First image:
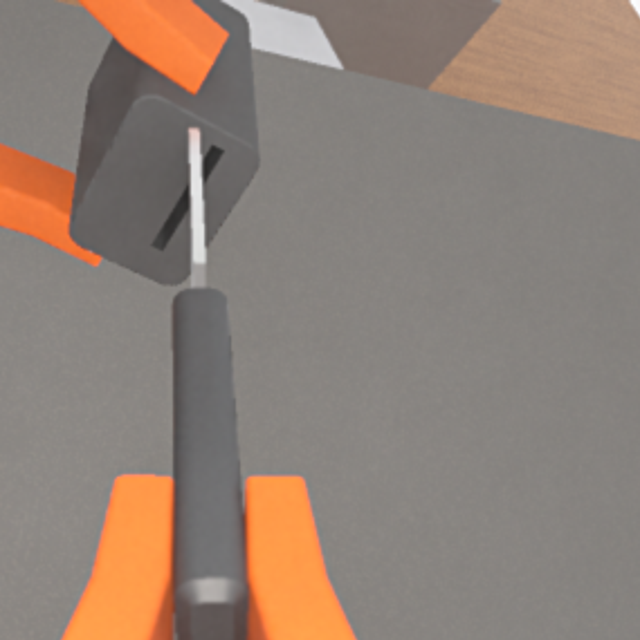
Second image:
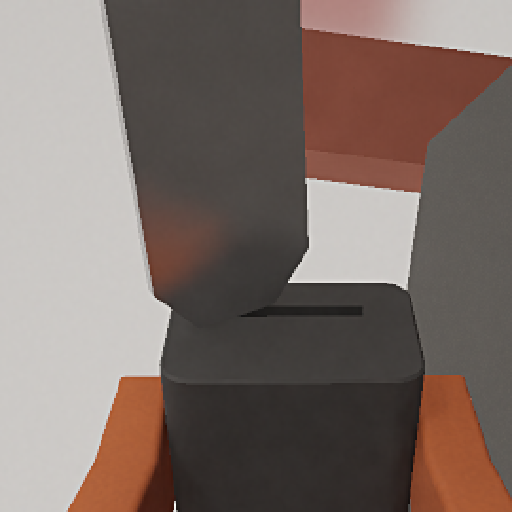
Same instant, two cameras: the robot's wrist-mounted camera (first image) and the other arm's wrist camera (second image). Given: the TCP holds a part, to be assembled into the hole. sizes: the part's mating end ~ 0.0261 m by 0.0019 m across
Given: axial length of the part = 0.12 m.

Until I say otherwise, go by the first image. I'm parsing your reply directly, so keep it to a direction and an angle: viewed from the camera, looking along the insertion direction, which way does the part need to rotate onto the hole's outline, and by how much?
clockwise 29.4°
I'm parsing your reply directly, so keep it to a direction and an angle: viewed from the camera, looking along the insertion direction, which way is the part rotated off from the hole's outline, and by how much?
counterclockwise 29.4°
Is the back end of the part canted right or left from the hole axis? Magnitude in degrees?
1.2° right
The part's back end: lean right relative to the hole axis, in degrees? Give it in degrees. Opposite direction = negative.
1.2
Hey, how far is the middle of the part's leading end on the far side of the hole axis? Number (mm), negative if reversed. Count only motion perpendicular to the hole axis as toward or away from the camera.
-6.6
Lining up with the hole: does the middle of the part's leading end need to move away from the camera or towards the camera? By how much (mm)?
6.6 mm away
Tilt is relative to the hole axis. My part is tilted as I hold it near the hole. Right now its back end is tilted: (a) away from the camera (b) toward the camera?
b
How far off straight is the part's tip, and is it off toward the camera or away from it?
2.3°, away from the camera
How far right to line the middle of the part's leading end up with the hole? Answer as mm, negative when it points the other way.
-1.5
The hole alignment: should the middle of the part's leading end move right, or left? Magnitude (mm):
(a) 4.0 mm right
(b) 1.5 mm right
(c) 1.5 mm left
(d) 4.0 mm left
c
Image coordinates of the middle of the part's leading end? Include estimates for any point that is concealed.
[193, 172]
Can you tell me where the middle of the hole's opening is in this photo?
[186, 200]
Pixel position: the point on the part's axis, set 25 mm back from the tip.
[196, 237]
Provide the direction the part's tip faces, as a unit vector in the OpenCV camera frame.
[-0.03, -0.73, 0.68]
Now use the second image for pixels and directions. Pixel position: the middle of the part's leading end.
[235, 315]
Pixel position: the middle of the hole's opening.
[277, 311]
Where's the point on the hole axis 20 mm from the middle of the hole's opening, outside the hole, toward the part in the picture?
[276, 189]
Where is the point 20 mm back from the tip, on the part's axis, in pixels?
[223, 192]
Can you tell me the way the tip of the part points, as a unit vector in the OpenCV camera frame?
[0.05, 0.76, 0.64]
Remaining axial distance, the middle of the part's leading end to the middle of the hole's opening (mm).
0.4 mm
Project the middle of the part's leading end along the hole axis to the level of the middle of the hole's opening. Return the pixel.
[235, 317]
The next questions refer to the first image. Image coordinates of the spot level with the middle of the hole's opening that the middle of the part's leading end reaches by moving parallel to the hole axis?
[193, 171]
